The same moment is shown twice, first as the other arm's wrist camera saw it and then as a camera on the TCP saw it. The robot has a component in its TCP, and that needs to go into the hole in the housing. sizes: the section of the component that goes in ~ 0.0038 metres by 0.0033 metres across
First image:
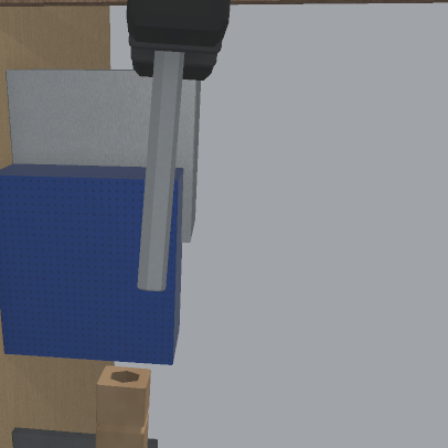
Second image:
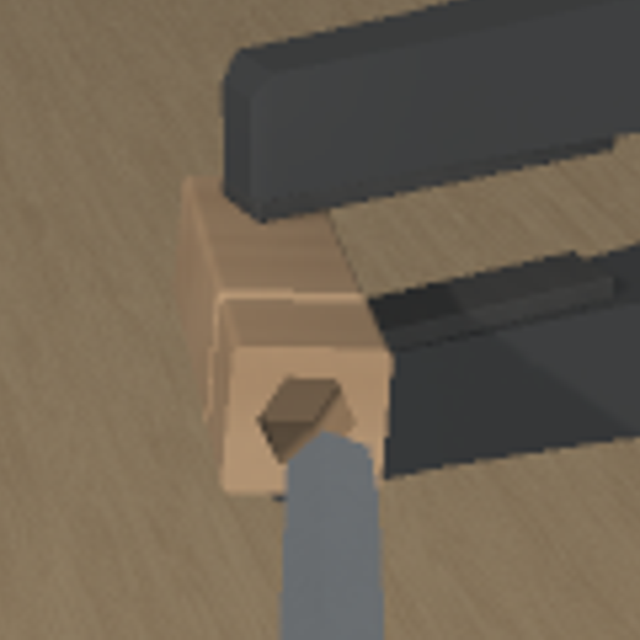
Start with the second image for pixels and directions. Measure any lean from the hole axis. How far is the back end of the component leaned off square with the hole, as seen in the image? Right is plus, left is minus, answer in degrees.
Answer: -8°

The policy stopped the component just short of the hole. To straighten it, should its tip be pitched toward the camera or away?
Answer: Its tip should be pitched toward the camera.

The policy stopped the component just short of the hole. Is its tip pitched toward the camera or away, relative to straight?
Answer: Its tip is pitched away from the camera.

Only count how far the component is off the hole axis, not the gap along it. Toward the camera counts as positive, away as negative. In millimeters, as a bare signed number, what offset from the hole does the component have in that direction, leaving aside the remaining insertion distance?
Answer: 3.2

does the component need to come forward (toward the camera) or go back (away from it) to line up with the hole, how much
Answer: back, 3.2 mm

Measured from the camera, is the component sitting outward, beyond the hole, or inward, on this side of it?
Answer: Inward

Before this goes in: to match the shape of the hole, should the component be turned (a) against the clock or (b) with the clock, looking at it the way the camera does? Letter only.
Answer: a

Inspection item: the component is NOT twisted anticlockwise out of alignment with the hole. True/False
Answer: True
